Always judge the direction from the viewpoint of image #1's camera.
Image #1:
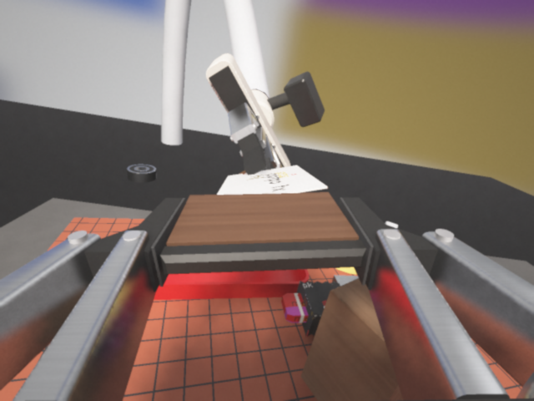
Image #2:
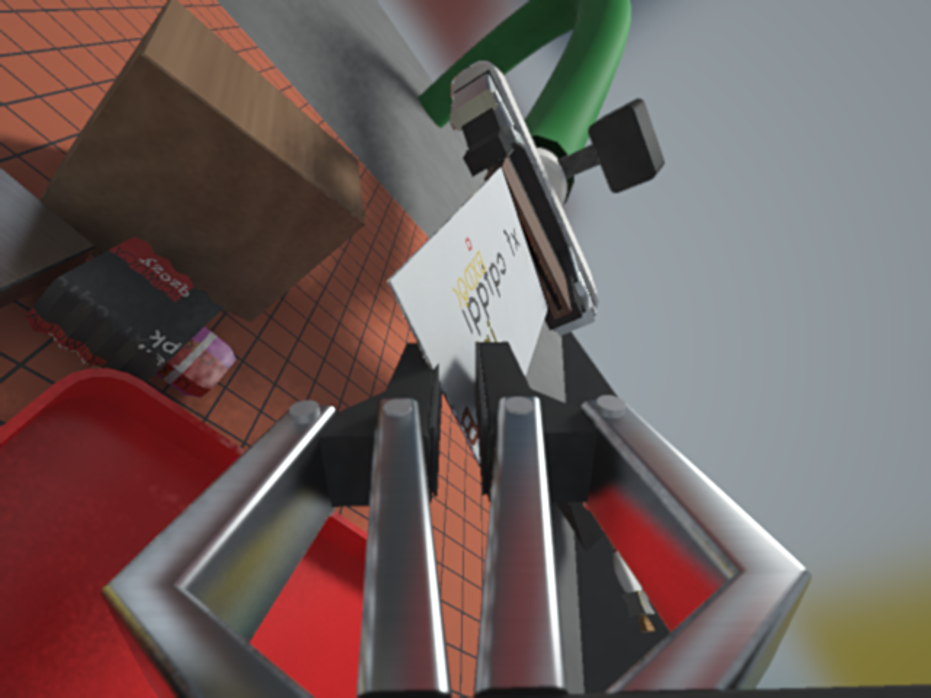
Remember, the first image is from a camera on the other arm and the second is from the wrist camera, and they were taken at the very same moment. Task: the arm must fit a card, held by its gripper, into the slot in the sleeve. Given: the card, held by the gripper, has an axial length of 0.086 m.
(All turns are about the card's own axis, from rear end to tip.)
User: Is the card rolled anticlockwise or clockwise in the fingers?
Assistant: clockwise
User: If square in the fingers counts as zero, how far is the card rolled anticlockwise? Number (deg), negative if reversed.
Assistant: -22
